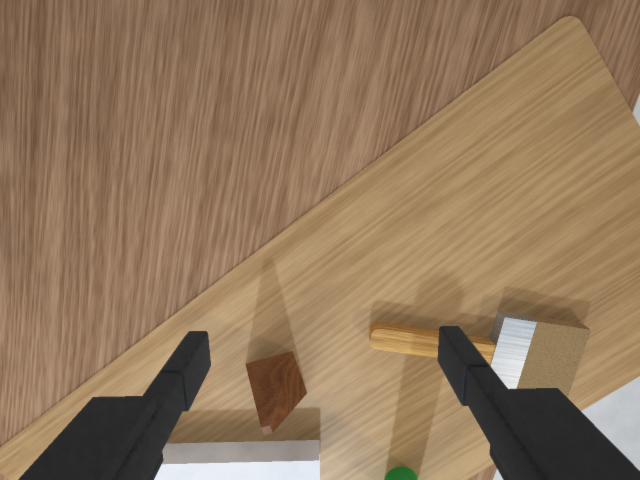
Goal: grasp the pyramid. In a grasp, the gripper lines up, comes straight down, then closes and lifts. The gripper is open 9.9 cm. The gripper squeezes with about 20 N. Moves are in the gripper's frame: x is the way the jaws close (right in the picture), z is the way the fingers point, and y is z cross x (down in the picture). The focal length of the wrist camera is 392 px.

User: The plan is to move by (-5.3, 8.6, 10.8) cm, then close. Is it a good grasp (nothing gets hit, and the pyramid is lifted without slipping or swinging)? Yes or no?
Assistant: No
